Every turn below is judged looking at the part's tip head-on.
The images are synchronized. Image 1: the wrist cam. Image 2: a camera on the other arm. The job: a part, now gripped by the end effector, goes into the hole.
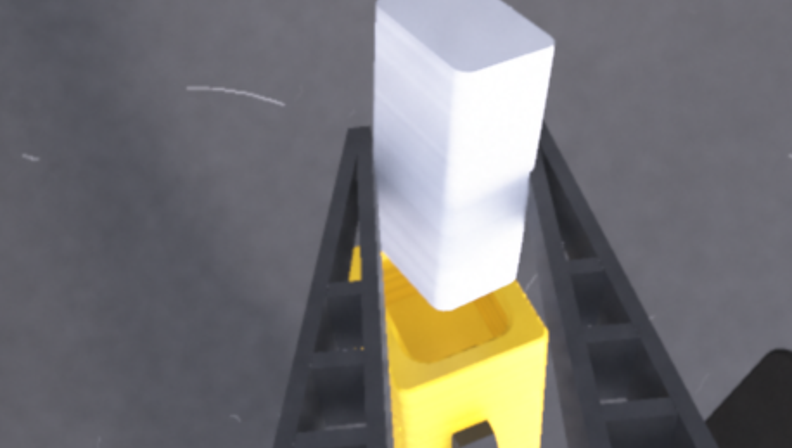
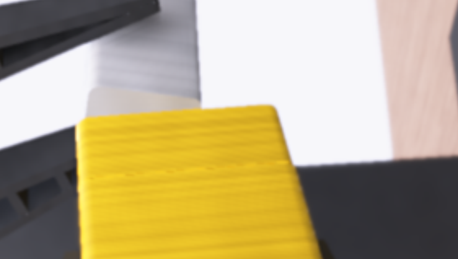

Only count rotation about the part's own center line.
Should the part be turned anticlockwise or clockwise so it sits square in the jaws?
anticlockwise
